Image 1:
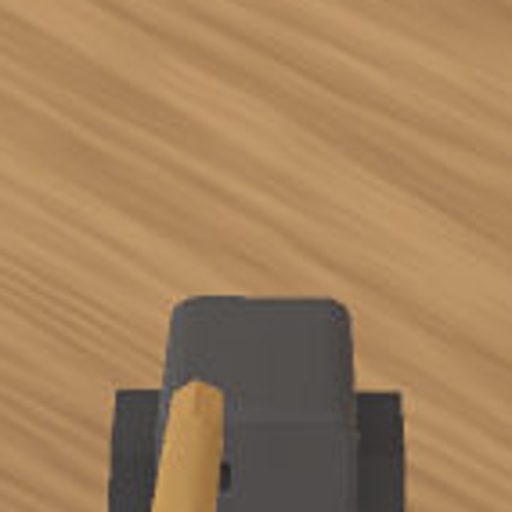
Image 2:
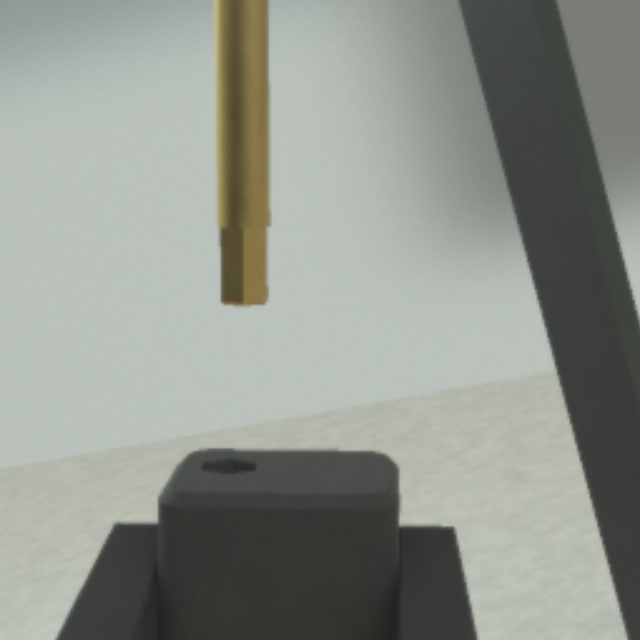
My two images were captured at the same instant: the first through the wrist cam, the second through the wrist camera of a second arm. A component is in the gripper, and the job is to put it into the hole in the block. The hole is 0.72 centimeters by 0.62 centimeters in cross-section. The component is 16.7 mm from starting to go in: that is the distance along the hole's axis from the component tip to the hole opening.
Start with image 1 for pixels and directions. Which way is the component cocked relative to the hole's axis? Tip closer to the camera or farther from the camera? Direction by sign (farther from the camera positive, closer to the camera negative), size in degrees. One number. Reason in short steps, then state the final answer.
If it were straight, the component would be seen about 27° from end-on
It's seen about 26° from end-on
Its tail end leans 27 - 26 = 1° closer to the camera, so its tip points farther from the camera
Answer: 1

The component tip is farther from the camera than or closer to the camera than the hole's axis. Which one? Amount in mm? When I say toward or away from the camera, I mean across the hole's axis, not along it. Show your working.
Image 1: tip at (198, 403), hole at (208, 478)
Image 2: tip at (244, 303), hole at (230, 466)
Let g be the gap along the axis, d the offset away from image 1's camera, and s the offset to the right in image 1
s ≈ -2.0 mm
In image 1 it looks -9.0 mm out along the axis: 0.49 g + 0.87 d + 0.01 s = -9.0
In image 2 it looks 20.9 mm out along the axis: 0.97 g - 0.24 d - 0.05 s = 20.9
Solving: g = 16.6 mm, d = -19.7 mm
Answer: Closer, 19.7 mm

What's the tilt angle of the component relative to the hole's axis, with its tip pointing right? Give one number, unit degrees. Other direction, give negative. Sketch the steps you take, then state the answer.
Tip at (198, 403)
20 mm back along its center line: (188, 481)
If it were straight, that would be at (191, 483)
The difference has a component of 3.3 px left
At about 8.81 px/mm, that's 3.3 / 8.81 = 0.4 mm
Its tail end leans asin(0.4 / 20) = 1° that way, so its tip points right
Answer: 1

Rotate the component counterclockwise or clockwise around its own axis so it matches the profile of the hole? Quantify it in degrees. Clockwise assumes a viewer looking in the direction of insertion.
Clockwise, 3 degrees
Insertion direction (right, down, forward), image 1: [0.01, -0.45, 0.89]
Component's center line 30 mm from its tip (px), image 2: (242, 71)
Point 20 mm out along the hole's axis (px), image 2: (231, 297)
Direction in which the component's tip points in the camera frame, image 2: [0.00, 1.00, 0.06]
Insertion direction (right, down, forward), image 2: [-0.01, 1.00, 0.08]
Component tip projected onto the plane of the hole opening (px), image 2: (244, 429)
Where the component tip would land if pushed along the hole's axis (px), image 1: (204, 345)

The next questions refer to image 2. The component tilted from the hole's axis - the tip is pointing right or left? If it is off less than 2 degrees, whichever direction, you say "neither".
neither

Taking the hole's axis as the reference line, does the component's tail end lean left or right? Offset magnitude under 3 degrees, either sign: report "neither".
neither
